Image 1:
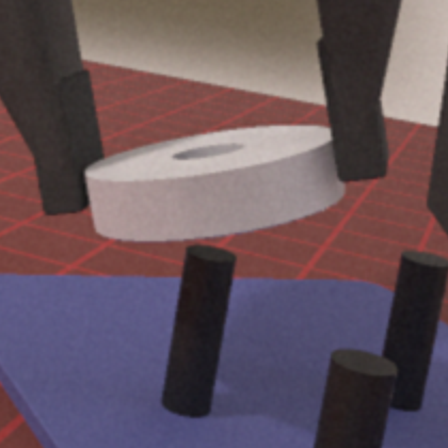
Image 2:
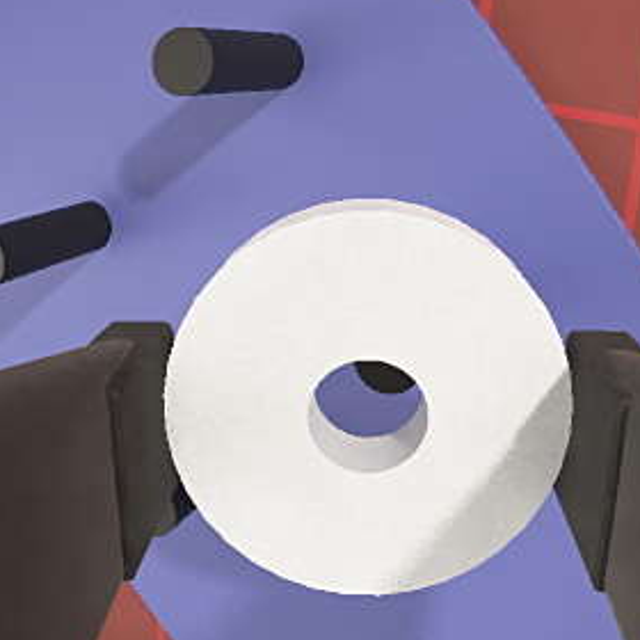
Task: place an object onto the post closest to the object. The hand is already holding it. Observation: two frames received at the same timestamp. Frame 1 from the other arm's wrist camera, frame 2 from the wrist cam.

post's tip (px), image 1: x=211, y=252
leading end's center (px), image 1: x=217, y=208
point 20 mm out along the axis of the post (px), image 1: x=228, y=148
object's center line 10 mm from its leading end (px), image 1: x=208, y=155
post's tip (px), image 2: x=387, y=360
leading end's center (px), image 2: x=368, y=386
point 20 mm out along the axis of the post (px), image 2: x=332, y=412
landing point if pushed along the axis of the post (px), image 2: x=389, y=366
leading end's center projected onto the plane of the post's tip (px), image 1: x=210, y=251
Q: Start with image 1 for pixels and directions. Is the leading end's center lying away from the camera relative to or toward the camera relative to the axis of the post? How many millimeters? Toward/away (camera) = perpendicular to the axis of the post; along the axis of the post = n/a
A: away, 0.8 mm
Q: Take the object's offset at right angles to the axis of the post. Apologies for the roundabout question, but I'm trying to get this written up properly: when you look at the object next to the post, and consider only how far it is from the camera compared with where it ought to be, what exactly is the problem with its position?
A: It's too far from the camera
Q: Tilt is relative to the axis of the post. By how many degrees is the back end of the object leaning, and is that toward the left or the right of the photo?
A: 18°, toward the left.
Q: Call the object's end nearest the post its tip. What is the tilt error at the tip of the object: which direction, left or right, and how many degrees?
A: Right, 18°
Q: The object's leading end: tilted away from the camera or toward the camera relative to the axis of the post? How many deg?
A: toward, 1 deg
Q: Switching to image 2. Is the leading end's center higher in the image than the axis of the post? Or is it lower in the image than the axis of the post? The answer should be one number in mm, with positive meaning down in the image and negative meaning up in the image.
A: 0.8
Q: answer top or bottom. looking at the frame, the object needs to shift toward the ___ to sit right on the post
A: top
